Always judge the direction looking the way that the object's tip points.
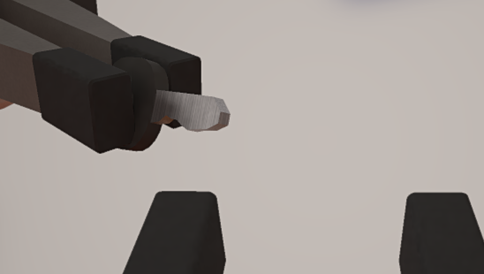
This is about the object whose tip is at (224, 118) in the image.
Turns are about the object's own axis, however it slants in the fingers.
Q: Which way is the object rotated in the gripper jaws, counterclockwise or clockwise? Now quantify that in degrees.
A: counterclockwise, 25°

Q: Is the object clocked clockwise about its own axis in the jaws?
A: no
